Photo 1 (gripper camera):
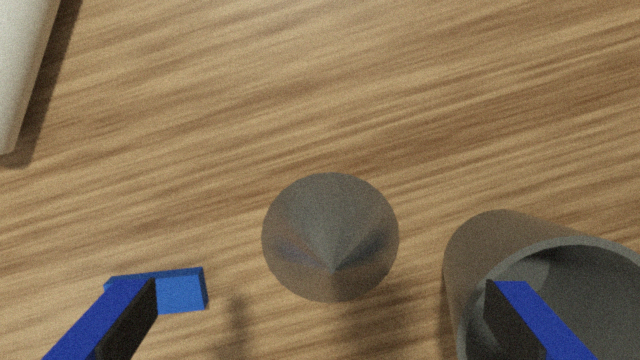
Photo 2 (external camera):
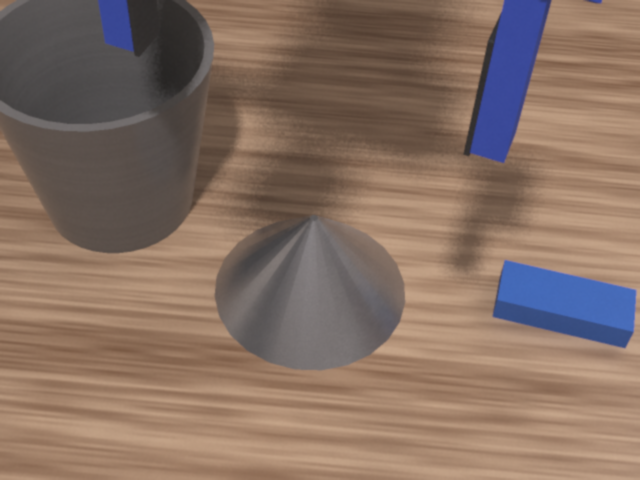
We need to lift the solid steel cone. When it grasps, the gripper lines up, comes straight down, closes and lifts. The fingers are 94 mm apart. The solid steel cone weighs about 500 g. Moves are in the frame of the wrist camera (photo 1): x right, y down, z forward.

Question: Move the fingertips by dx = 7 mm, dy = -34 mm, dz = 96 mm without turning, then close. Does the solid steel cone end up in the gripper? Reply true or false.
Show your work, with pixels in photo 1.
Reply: Open fingertips: [235, 180] and [432, 180]
Their height above the table: 24 mm
Way in: clear.
Between the pads: nothing. They close 16 mm to the side of it.
Answer: false

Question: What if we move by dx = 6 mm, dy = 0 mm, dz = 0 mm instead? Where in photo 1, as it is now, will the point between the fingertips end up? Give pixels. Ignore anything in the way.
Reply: [339, 297]

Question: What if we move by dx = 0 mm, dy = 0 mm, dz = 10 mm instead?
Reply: [320, 290]

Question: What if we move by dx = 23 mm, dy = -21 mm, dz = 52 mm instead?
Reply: [378, 212]

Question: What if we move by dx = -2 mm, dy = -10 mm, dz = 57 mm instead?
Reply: [316, 238]

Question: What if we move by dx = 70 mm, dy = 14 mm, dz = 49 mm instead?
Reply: [503, 304]

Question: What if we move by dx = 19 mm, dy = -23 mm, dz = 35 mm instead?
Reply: [372, 209]
